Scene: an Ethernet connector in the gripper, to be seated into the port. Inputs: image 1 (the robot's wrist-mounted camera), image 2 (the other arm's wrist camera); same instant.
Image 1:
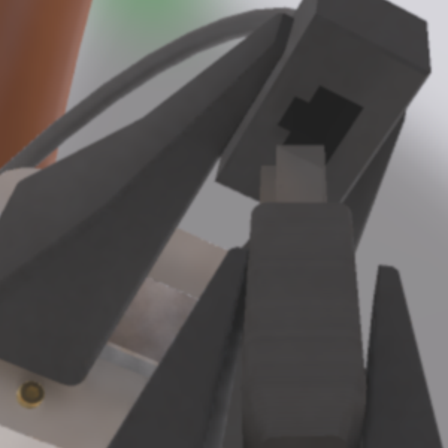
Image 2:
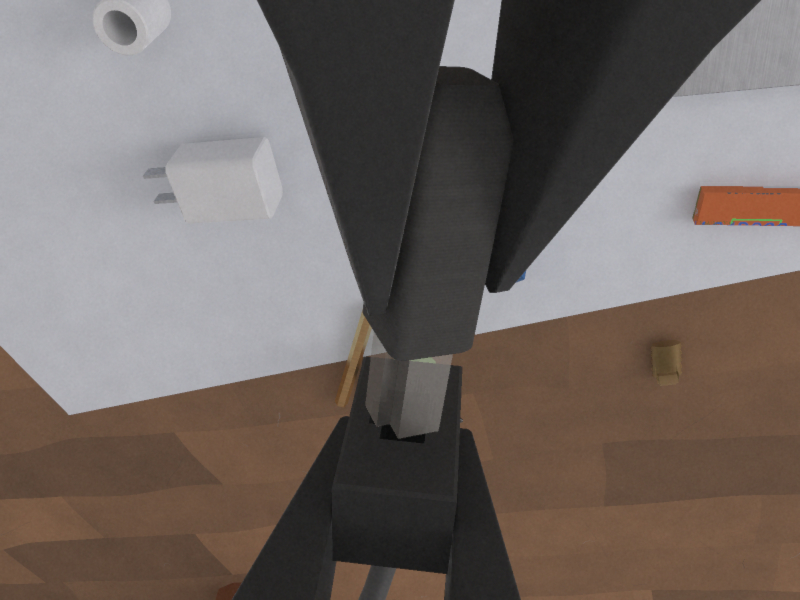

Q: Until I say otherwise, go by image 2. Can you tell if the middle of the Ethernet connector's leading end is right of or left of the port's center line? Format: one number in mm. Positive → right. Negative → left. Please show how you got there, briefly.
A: Tip at [403, 411], port at [405, 415]
Gap along the axis ≈ 5.9 mm
Pushed straight in, it lands at [401, 439]
Its miss has a component of 2.1 px left
Scale that way ≈ 6.11 px/mm
Offset = 2.1 / 6.11 = 0.3 mm
=> -0.3

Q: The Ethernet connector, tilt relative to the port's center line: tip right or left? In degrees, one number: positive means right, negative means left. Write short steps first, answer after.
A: Tip at [403, 411]
50 mm back along its center line: [452, 86]
If it were straight, that would be at [424, 87]
The difference has a component of 28.3 px right
At about 8.5 px/mm, that's 28.3 / 8.5 = 3.3 mm
Its tail end leans asin(3.3 / 50) = 4° that way, so its tip points left
=> -4

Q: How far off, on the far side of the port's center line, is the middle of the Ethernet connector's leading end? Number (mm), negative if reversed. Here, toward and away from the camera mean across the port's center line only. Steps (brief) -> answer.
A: Image 2: tip at [403, 411], port at [405, 415]
Image 1: tip at [300, 179], port at [321, 128]
Let g be the gap along the axis, d the offset away from image 2's camera, and s the offset to the right in image 2
s ≈ -0.3 mm
In image 2 it looks 0.6 mm out along the axis: 0.74 g + 0.67 d = 0.6
In image 1 it looks 7.5 mm out along the axis: 0.52 g - 0.8 d + 0.3 s = 7.5
Solving: g = 5.9 mm, d = -5.6 mm
=> -5.6

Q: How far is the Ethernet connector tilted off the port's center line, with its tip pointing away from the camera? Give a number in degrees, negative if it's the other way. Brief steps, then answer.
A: If it were straight, the Ethernet connector would be seen about 48° from end-on
It's seen about 51° from end-on
Its tail end leans 51 - 48 = 3° farther from the camera, so its tip points closer to the camera
=> -3

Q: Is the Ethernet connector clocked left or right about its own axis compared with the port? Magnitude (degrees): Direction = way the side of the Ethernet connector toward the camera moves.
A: 28 degrees right

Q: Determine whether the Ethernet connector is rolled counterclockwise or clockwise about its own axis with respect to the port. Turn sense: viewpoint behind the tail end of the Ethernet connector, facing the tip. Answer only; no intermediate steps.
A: Counterclockwise
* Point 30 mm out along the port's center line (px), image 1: [308, 258]
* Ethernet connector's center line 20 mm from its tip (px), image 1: [301, 268]
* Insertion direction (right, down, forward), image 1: [0.03, -0.50, 0.86]
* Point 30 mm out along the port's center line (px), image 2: [416, 258]
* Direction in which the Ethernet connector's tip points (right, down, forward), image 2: [-0.11, 0.86, 0.51]
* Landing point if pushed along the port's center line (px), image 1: [303, 156]
